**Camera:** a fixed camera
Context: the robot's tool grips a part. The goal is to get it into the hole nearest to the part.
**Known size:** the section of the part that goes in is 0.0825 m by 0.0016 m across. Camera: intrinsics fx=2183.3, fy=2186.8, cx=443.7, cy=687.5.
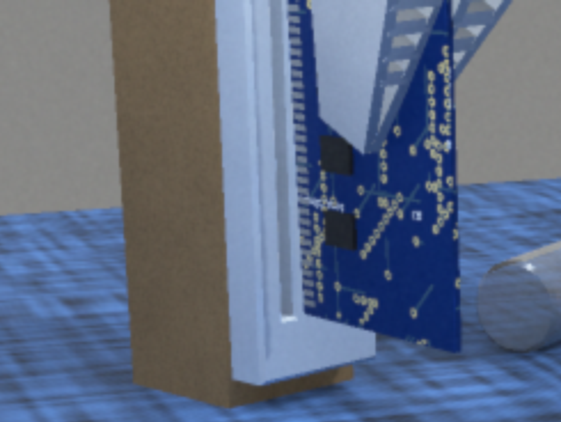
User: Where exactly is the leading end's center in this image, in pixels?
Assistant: [295, 100]
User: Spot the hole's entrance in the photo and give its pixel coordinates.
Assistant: [281, 102]
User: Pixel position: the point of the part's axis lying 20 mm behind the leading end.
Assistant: [357, 109]
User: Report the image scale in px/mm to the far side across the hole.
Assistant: 3.9
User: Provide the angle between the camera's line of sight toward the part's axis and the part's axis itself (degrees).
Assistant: 35.4
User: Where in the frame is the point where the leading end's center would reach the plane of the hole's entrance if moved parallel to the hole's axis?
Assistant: [281, 99]
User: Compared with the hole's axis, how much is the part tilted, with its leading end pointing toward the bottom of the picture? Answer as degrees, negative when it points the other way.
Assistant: -0.8
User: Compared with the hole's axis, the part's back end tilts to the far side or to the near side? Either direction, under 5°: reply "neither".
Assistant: Near side
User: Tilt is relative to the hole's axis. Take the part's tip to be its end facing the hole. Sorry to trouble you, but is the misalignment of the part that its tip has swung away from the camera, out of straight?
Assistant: Yes
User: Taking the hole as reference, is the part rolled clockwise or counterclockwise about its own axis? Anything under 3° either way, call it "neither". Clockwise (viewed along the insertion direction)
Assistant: neither
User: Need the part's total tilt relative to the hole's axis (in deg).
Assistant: 6.4
